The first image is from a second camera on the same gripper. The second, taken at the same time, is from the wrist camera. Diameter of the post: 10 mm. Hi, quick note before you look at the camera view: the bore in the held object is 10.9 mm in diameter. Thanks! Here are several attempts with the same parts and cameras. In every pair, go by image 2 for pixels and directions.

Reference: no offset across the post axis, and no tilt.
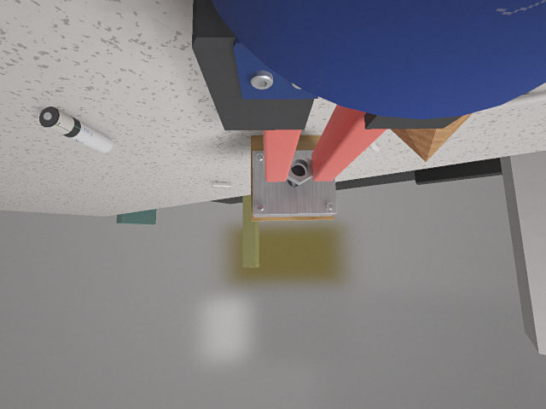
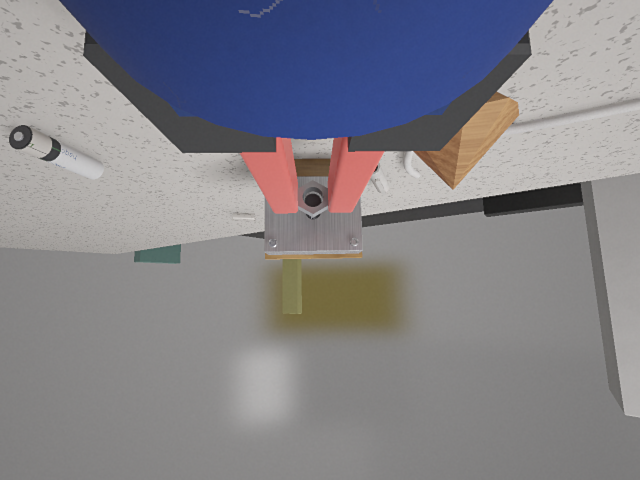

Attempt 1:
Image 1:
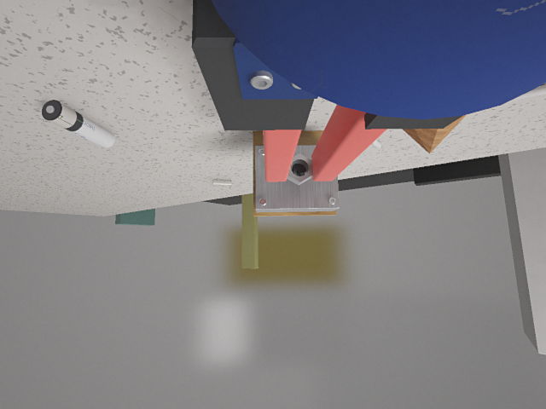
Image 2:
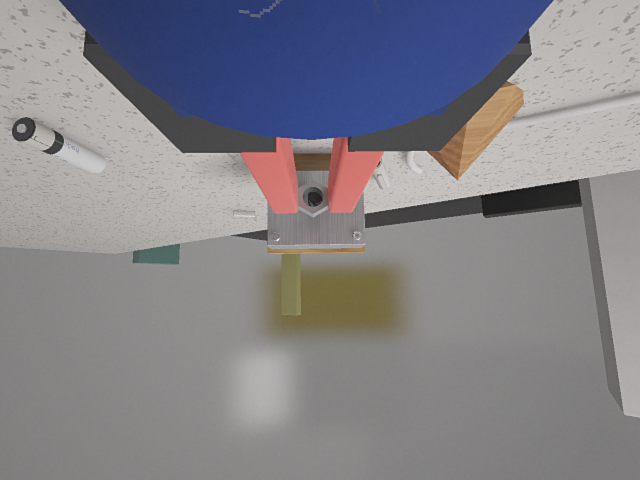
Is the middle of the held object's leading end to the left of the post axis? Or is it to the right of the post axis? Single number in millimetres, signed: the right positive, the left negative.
-1.9
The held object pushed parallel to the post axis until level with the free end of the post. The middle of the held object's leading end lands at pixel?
[312, 201]
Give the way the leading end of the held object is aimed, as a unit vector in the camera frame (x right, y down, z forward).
[-0.03, 0.15, 0.99]

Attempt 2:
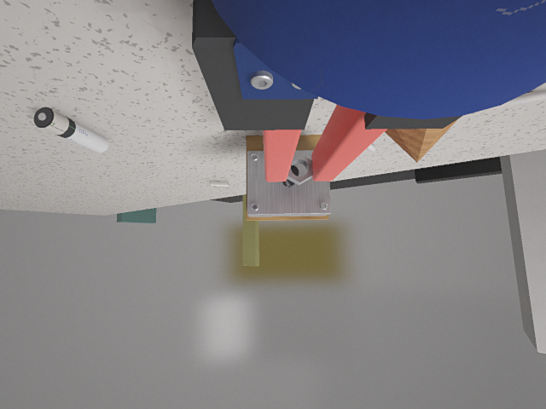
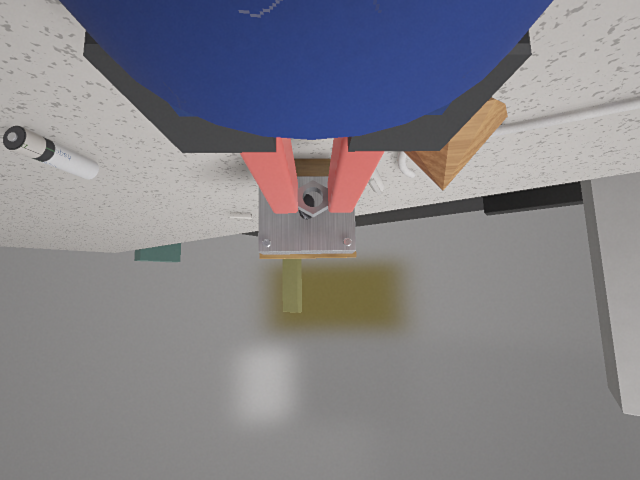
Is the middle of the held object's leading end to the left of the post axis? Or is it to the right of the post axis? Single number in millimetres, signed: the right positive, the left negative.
+4.2
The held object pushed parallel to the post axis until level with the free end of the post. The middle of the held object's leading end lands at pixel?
[313, 201]
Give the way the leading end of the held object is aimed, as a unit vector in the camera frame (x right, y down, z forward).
[-0.01, 0.12, 0.99]

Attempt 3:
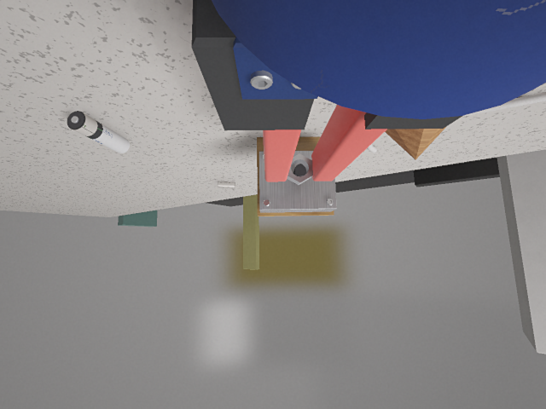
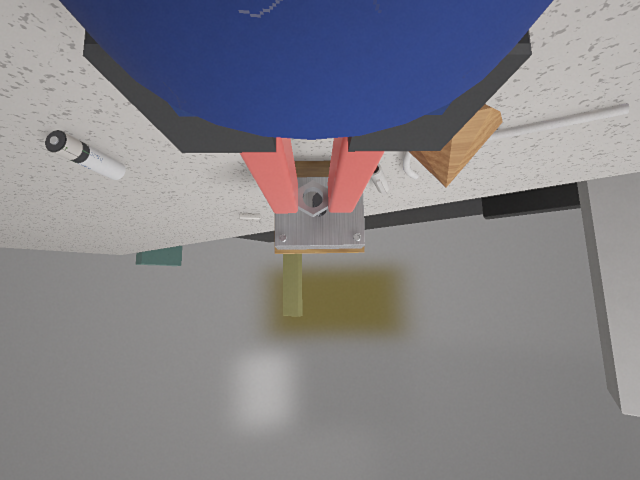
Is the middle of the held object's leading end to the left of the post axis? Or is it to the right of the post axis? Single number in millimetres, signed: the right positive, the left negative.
-4.4
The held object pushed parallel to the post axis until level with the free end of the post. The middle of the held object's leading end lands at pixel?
[312, 208]
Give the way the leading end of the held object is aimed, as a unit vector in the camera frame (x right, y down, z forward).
[-0.04, 0.10, 0.99]

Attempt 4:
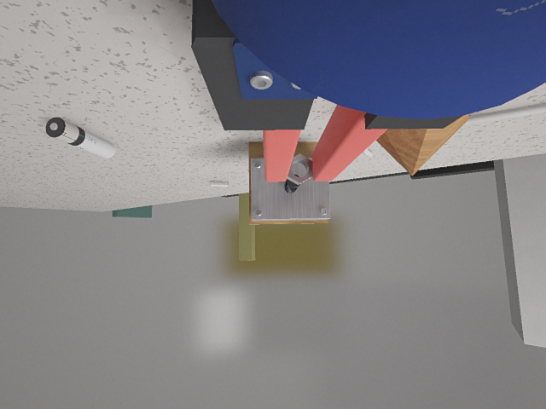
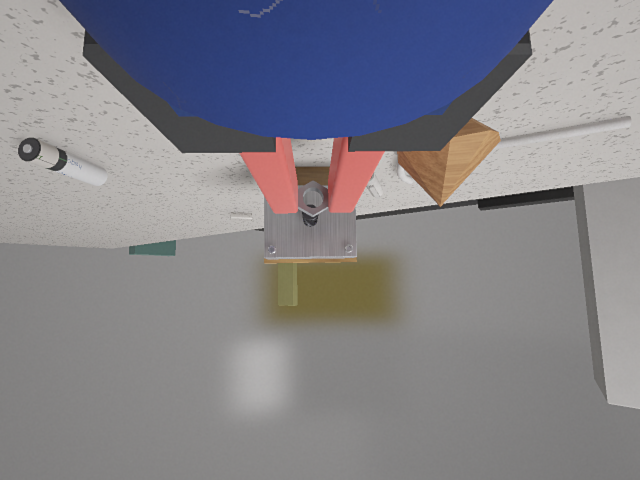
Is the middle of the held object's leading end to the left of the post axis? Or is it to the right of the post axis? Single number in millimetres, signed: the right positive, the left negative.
+1.1
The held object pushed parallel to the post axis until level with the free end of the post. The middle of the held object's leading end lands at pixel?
[312, 205]
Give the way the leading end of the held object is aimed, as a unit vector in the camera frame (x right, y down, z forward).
[-0.07, 0.05, 1.00]

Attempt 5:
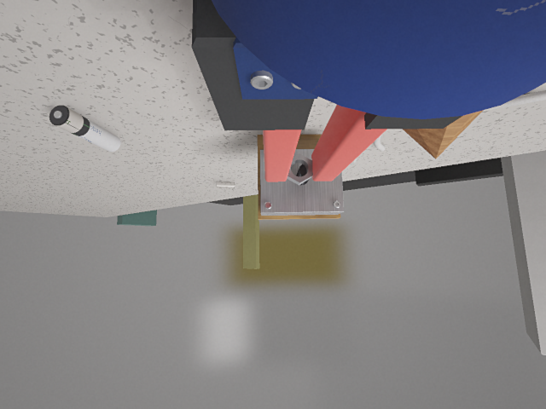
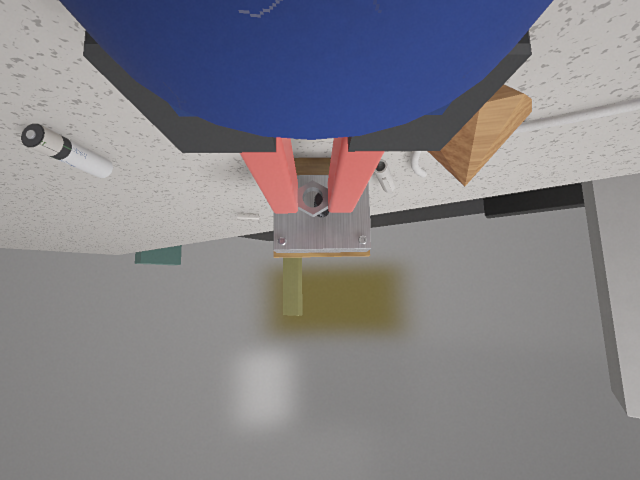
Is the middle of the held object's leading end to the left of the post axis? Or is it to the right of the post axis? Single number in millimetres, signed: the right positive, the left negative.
-5.5
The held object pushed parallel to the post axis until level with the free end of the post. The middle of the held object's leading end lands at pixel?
[313, 201]
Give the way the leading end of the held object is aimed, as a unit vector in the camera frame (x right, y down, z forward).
[-0.01, 0.09, 1.00]
